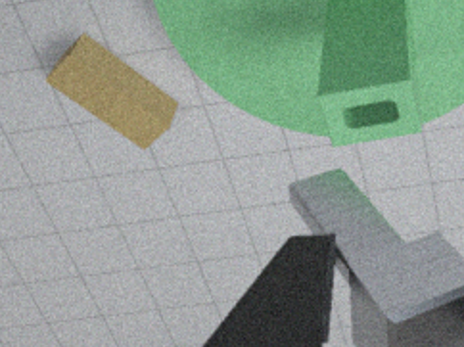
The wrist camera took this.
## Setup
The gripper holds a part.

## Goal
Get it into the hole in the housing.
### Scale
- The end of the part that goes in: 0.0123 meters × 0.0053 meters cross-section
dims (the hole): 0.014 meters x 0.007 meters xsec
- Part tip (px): (316, 185)
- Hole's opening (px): (370, 115)
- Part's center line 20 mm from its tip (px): (358, 239)
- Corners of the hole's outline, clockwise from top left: (340, 109), (394, 99), (399, 121), (346, 130)
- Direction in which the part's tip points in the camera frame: [-0.46, -0.39, 0.80]
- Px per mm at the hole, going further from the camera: 3.2
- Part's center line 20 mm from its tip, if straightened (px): (309, 256)
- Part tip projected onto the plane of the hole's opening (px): (326, 80)

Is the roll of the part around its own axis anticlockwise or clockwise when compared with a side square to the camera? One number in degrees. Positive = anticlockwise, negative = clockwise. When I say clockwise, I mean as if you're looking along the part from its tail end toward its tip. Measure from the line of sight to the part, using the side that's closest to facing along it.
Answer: -27.0

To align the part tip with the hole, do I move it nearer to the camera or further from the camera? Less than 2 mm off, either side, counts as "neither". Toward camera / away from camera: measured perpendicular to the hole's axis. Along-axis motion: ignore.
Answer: Further

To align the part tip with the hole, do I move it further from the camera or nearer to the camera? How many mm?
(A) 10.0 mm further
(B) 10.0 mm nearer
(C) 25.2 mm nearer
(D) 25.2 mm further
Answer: A

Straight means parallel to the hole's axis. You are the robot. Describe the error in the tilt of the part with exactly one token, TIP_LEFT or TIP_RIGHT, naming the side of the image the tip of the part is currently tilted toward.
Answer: TIP_LEFT

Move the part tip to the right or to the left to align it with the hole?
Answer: Right

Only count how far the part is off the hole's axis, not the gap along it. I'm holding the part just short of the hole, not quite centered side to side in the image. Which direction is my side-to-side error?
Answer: Leftward.

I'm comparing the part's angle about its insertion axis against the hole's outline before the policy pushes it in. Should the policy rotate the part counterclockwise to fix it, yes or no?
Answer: Yes.

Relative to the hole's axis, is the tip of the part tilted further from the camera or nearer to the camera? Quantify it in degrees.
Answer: 8.4 degrees further

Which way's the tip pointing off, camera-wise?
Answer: Away from the camera.
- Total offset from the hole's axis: 15.3 mm
